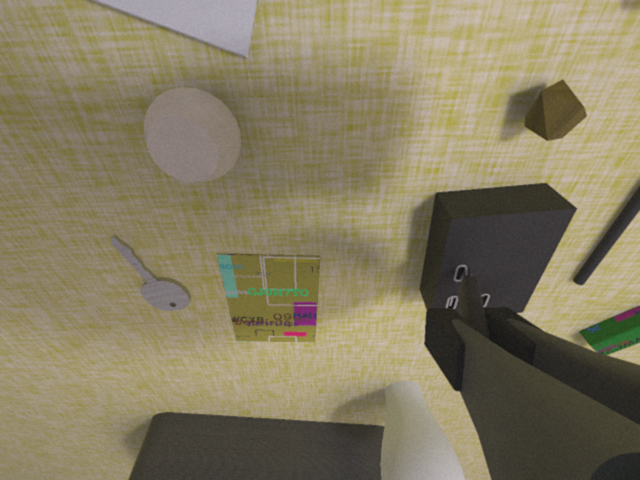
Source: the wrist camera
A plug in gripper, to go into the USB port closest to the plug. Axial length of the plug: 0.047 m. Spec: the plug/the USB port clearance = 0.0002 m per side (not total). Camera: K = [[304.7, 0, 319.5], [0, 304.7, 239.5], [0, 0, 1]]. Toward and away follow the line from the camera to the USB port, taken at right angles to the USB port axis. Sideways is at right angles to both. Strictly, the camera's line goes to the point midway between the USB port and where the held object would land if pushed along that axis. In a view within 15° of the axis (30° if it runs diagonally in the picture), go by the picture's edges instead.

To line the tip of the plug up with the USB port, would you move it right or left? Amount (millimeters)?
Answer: 2 mm left
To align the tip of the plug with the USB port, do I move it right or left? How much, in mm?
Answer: 2 mm left
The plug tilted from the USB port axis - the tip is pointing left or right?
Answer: right
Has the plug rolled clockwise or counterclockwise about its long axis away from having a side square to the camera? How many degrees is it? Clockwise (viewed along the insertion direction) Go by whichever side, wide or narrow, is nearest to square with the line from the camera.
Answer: 22° clockwise
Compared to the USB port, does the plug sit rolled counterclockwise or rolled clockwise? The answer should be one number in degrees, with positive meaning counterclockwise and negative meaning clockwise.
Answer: -5
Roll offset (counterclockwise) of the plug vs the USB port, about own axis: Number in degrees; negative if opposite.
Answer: -5
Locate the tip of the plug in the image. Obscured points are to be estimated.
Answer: (465, 273)
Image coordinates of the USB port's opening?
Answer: (460, 273)
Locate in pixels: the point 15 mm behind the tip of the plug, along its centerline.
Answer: (469, 300)
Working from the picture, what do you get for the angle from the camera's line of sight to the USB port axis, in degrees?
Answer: 51
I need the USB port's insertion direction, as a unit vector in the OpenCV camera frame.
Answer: [-0.01, -0.63, 0.78]
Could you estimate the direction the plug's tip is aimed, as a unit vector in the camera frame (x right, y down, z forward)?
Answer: [0.24, -0.63, 0.73]
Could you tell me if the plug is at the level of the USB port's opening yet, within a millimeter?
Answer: yes
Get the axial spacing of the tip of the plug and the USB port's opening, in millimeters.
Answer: 0
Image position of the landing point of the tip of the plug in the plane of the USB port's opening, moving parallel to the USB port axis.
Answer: (465, 273)
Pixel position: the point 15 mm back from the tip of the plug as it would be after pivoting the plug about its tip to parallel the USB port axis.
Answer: (479, 300)
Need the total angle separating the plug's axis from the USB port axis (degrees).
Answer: 15
